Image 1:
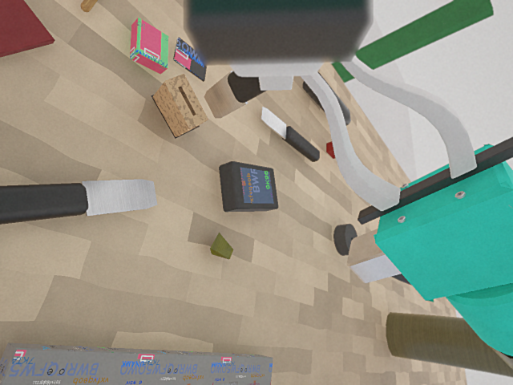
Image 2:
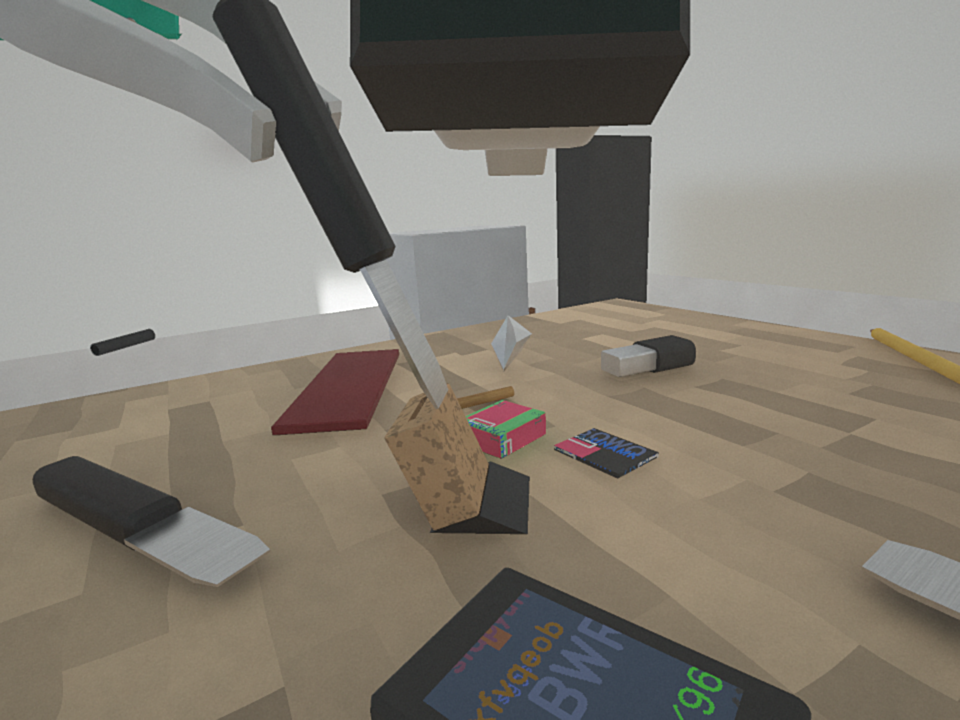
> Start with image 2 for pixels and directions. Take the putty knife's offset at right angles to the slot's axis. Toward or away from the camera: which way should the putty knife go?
Away from the camera
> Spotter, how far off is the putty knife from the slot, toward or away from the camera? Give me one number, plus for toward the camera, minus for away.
+13 mm
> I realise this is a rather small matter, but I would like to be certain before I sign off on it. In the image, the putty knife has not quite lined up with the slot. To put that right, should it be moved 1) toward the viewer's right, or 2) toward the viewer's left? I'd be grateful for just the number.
2
